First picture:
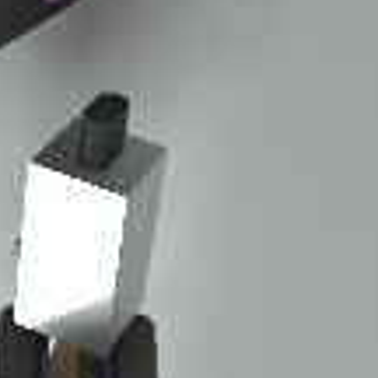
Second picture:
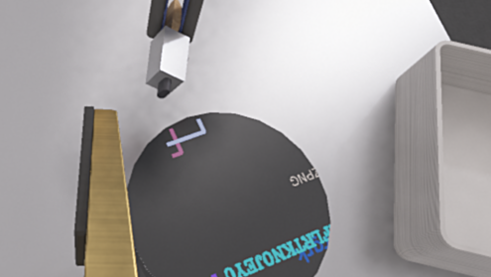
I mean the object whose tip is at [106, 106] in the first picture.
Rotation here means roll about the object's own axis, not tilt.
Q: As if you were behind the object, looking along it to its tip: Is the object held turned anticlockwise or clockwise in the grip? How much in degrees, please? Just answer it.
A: 25° anticlockwise
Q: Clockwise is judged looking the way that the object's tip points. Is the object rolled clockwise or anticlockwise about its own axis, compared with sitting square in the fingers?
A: Anticlockwise
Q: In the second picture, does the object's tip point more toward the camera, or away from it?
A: Toward
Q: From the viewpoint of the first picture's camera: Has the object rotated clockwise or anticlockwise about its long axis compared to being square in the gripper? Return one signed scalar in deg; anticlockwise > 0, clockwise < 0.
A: -25
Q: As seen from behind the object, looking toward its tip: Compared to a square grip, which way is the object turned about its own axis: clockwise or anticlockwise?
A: Anticlockwise
